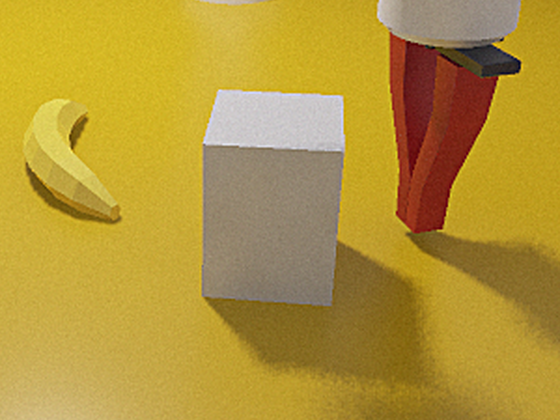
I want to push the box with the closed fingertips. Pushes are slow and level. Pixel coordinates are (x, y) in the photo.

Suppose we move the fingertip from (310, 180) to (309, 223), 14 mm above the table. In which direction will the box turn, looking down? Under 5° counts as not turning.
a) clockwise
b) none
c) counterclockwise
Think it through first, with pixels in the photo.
In the photo, it goes mostly down.
The center of mass is at (273, 194). Projected to the push's height, it's at (271, 240).
The push's line passes right of the center of mass.
Pushing down, right of the center of mass, turns it clockwise.
Answer: a
